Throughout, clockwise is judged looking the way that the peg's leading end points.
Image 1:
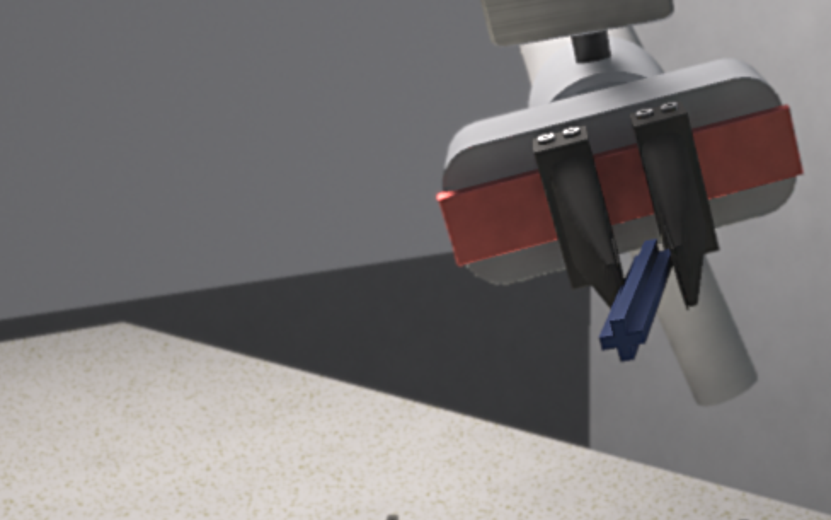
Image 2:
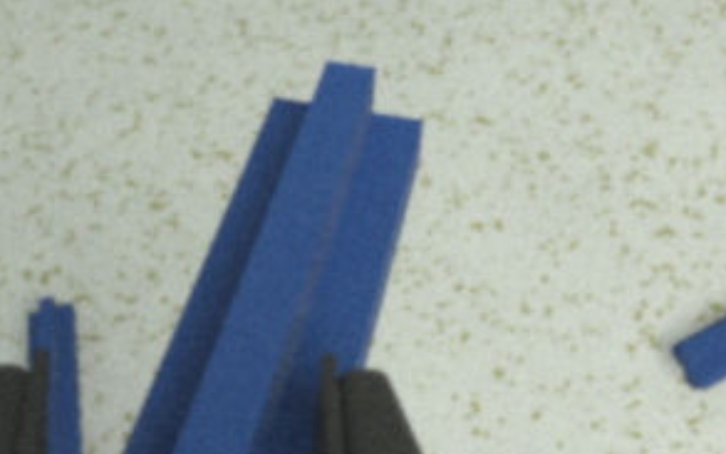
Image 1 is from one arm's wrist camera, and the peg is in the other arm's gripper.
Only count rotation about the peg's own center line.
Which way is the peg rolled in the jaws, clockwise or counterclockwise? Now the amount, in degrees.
0°
